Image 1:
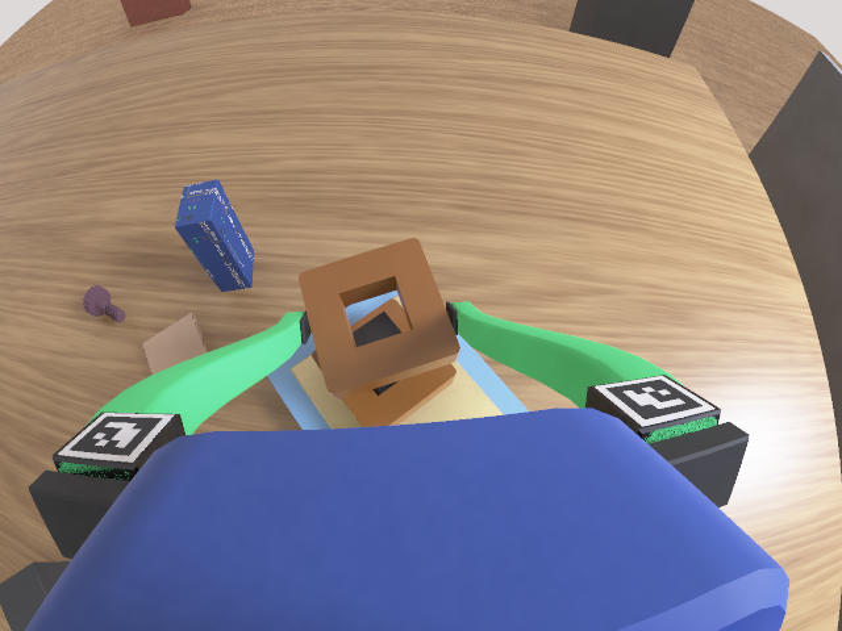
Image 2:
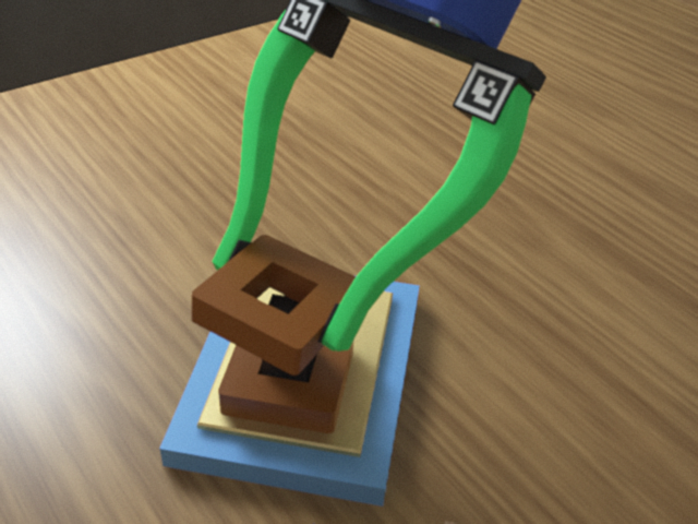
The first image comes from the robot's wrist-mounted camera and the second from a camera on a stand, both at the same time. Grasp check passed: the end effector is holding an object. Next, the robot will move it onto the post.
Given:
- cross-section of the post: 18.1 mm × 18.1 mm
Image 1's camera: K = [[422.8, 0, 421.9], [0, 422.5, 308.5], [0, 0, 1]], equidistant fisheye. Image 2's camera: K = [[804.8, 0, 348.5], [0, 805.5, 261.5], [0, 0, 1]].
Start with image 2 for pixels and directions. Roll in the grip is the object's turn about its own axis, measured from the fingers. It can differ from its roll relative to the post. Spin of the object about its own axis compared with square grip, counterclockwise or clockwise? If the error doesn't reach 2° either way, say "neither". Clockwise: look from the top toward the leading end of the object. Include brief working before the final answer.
Across its leading end, its midline runs from (226, 288) to (329, 340)
Square in the fingers, that would run from (236, 281) to (320, 347)
So it's rolled about 14° counterclockwise
=> counterclockwise
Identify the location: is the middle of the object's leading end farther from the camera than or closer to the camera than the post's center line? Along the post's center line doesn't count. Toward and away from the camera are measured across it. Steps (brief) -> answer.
Image 2: leading end at (277, 313), post at (288, 312)
Image 1: leading end at (378, 323), post at (379, 340)
Let g be the gap along the axis, d the offset away from image 2's camera, and s the offset to the right in image 2
s ≈ -4.6 mm
In image 2 it looks -0.2 mm out along the axis: 0.71 g + 0.7 d + 0.01 s = -0.2
In image 1 it looks 6.7 mm out along the axis: 0.38 g - 0.69 d - 0.62 s = 6.7
Solving: g = 3.4 mm, d = -3.7 mm
=> closer
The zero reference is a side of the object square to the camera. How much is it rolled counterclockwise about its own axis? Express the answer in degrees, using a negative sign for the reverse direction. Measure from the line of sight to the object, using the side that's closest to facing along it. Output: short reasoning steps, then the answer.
Across its leading end, its midline runs from (226, 288) to (329, 340)
Square to the camera, that would run from (214, 307) to (338, 319)
So it's rolled about 29° clockwise
=> -29
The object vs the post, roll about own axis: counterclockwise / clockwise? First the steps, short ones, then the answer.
Across its leading end, its midline runs from (226, 288) to (329, 340)
Matched to the post, that would run from (217, 300) to (337, 326)
So it's rolled about 20° clockwise
=> clockwise
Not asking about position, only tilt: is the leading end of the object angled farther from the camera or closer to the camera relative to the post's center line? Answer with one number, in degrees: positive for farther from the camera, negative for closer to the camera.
-2
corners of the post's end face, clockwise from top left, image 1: (346, 336), (384, 310), (412, 344), (374, 372)
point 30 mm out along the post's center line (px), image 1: (373, 305)
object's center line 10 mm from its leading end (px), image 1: (376, 314)
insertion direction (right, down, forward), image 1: [-0.03, 0.44, 0.90]
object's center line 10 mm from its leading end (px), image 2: (279, 293)
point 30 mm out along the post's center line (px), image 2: (288, 253)
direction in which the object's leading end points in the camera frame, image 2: [-0.14, 0.78, 0.62]
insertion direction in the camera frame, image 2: [-0.04, 0.75, 0.66]
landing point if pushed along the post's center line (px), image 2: (277, 319)
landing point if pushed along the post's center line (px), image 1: (379, 326)
